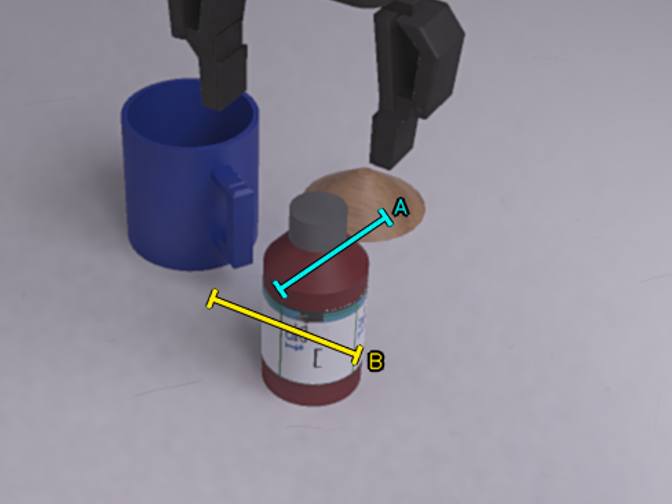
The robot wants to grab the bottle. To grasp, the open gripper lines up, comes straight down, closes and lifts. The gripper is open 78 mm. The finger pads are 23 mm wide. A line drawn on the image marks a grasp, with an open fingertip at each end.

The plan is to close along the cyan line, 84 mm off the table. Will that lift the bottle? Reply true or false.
true
